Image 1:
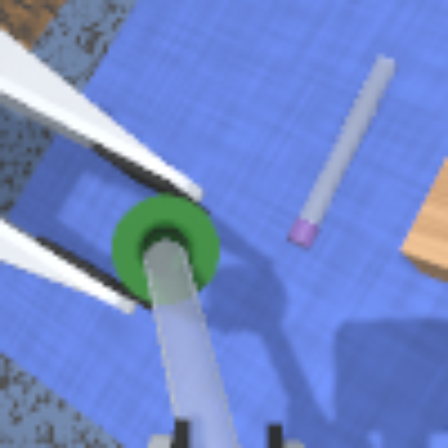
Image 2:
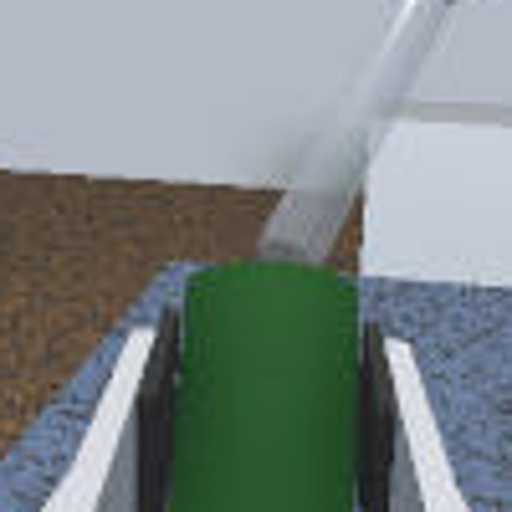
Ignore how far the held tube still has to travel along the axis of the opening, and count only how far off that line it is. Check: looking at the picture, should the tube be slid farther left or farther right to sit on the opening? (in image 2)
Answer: Farther left
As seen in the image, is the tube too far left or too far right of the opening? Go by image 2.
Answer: Too far right
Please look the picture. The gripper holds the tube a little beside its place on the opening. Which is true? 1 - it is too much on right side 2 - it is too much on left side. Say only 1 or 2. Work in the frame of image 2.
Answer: 1
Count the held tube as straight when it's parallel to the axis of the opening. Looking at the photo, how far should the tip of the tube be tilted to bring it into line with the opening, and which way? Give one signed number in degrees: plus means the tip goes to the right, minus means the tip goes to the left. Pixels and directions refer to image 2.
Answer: 20°
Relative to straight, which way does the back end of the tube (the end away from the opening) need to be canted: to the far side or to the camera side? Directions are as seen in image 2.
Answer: Camera side
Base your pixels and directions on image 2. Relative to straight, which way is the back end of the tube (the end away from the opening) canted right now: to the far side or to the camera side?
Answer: Far side
